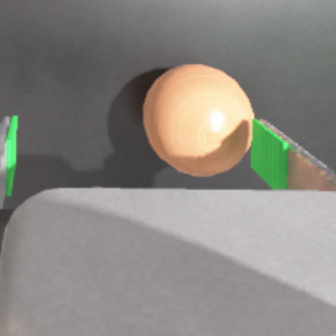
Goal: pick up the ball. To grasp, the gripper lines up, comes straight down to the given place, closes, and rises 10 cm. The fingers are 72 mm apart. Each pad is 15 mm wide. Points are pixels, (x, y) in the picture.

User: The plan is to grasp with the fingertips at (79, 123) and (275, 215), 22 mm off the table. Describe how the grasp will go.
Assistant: It slips out as the fingers close.
